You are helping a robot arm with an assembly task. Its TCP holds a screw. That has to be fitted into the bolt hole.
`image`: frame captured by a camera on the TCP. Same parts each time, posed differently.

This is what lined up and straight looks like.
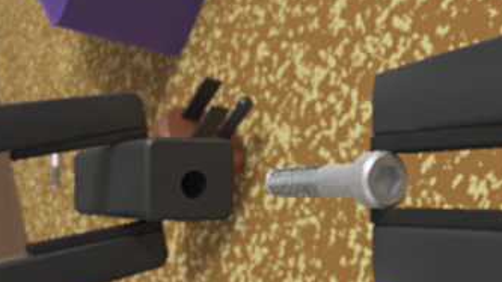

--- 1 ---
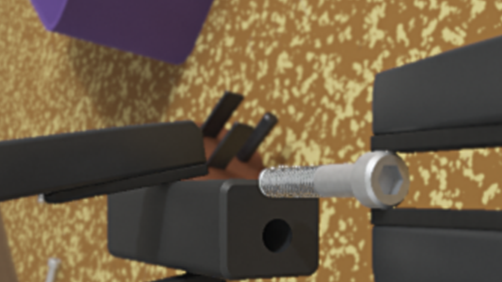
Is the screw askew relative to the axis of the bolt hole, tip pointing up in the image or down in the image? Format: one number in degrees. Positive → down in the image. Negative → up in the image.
0

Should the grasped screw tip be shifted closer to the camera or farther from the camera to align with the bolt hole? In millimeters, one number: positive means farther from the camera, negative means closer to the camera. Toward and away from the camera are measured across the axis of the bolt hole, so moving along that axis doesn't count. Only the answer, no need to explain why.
3.0

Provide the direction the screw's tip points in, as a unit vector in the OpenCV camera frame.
[-0.57, 0.00, 0.82]

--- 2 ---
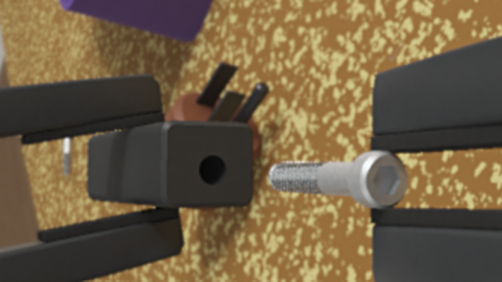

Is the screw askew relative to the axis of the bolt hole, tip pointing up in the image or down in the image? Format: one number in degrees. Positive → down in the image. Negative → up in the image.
-1

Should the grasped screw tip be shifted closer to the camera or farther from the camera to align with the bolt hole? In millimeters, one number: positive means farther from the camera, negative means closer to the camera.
-0.1

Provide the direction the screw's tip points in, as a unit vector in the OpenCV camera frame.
[-0.50, -0.03, 0.86]

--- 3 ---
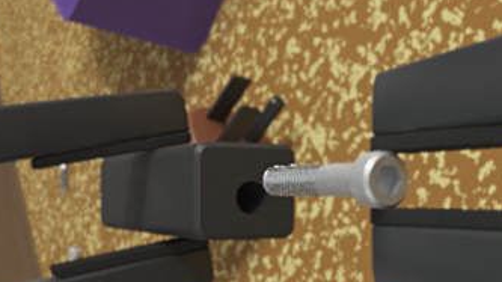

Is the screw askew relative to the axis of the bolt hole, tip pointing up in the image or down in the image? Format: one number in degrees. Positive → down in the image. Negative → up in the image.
0

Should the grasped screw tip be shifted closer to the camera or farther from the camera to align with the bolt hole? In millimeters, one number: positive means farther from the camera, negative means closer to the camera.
0.1

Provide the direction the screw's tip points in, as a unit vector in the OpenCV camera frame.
[-0.54, -0.01, 0.84]

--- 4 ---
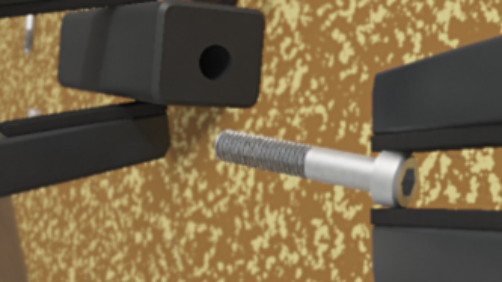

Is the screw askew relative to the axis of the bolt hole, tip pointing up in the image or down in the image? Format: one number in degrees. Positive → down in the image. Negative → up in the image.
0

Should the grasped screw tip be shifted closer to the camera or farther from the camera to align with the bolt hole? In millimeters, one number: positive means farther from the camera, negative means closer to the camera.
0.8

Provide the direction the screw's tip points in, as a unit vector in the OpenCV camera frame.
[-0.85, -0.19, 0.49]

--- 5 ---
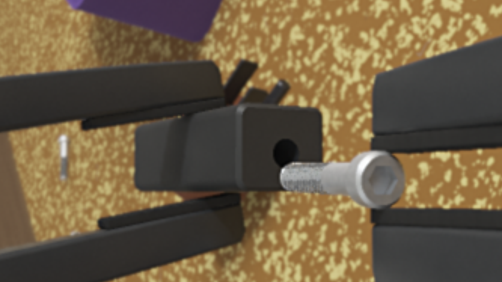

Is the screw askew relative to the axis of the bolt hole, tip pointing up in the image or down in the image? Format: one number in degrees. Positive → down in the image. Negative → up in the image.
-1

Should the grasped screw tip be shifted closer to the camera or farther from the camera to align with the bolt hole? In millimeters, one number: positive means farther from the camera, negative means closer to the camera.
8.8

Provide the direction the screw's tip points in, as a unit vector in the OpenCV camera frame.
[-0.43, -0.03, 0.90]

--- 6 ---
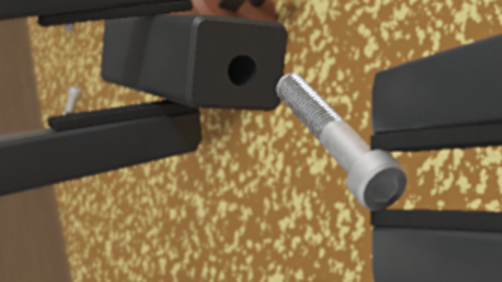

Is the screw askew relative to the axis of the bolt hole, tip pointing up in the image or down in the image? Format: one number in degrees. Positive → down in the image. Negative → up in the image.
-21

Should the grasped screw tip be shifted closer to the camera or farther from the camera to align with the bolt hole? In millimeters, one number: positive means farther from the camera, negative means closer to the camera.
0.9

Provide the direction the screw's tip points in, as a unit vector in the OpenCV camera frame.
[-0.45, -0.53, 0.72]

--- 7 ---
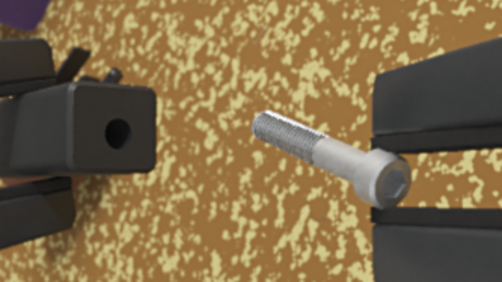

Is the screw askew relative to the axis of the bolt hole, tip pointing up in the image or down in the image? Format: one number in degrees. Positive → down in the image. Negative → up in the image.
-17

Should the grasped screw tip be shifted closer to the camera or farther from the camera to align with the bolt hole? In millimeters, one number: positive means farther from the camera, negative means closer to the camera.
-5.9

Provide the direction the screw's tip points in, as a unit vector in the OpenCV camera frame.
[-0.61, -0.31, 0.73]
